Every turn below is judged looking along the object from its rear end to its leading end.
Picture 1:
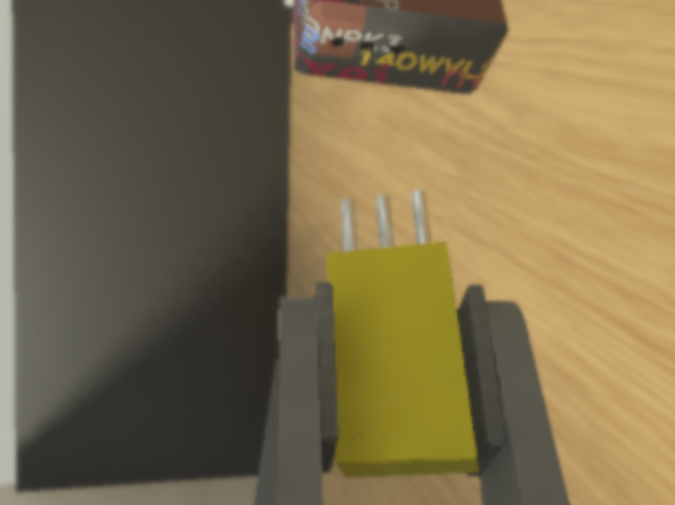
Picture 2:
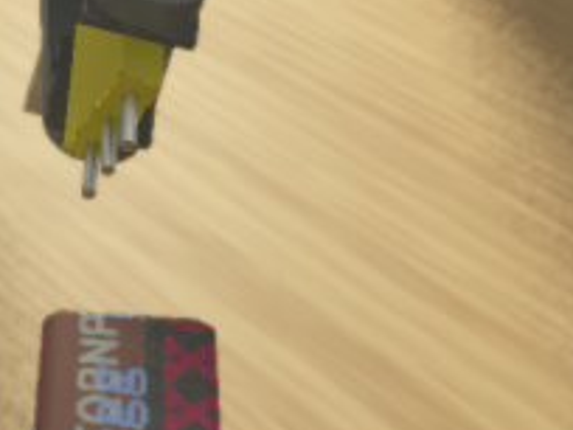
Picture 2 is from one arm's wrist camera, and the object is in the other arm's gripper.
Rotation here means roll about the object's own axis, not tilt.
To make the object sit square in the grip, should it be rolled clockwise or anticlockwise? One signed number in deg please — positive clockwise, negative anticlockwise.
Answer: 13

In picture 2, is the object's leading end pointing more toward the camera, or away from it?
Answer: toward
